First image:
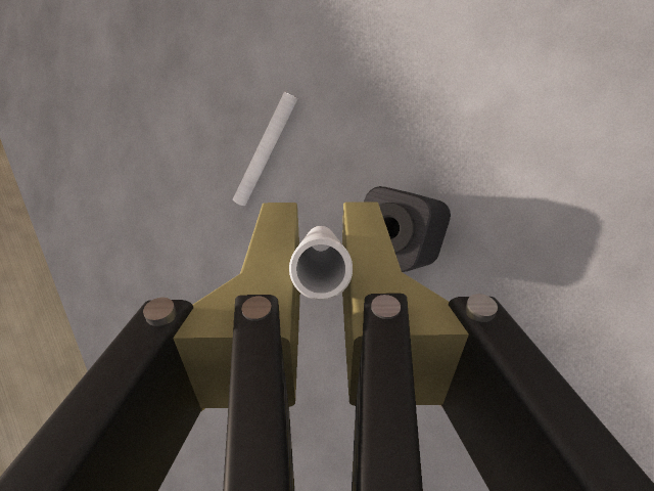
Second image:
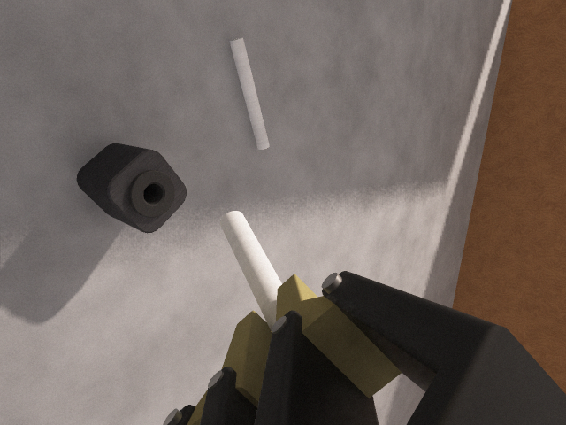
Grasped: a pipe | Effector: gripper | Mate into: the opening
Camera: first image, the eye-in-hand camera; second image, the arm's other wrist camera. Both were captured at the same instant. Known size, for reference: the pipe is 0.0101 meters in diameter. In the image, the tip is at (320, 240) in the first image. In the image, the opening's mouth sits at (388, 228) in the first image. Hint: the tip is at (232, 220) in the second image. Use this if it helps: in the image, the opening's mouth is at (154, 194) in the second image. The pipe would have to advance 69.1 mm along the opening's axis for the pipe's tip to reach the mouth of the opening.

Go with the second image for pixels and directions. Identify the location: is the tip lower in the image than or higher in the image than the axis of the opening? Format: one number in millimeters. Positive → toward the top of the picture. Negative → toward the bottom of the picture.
+0.2
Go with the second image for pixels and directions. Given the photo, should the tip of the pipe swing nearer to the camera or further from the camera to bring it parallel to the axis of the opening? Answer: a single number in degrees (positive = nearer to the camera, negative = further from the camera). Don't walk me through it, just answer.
+7
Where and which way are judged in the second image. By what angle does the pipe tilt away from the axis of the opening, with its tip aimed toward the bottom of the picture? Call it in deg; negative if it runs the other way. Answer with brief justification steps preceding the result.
Tip at (232, 220)
30 mm back along its center line: (259, 273)
If it were straight, that would be at (287, 239)
The difference has a component of 41.4 px toward the bottom of the picture
At about 2.88 px/mm, that's 41.4 / 2.88 = 14.4 mm
Its back end leans asin(14.4 / 30) = 29° that way, so its tip points toward the top of the picture
Final answer: -29
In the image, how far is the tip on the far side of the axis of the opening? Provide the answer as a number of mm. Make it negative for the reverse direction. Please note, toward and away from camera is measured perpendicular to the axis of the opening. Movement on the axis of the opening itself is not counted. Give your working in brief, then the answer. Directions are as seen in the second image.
The second image: tip at (232, 220), opening at (154, 194)
The first image: tip at (320, 240), opening at (388, 228)
Let g be the gap along the axis, d the offset away from the second image's camera, and s the offset downward in the second image
s ≈ -0.2 mm
In the second image it looks 31.4 mm out along the axis: 0.5 g + 0.86 d = 31.4
In the first image it looks 3.9 mm across the axis (down is positive): -0.99 d - 0.17 s = 3.9
Solving: g = 69.5 mm, d = -3.9 mm
Final answer: -3.9
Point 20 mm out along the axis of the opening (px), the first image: (372, 228)
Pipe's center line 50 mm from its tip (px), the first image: (320, 251)
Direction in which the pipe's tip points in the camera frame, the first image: [-0.02, -0.07, 1.00]
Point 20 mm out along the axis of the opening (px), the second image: (174, 201)
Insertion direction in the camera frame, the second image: [-0.73, -0.20, 0.65]
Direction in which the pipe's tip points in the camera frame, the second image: [-0.42, -0.60, 0.68]
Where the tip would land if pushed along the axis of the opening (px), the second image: (147, 191)
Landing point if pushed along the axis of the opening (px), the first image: (389, 236)
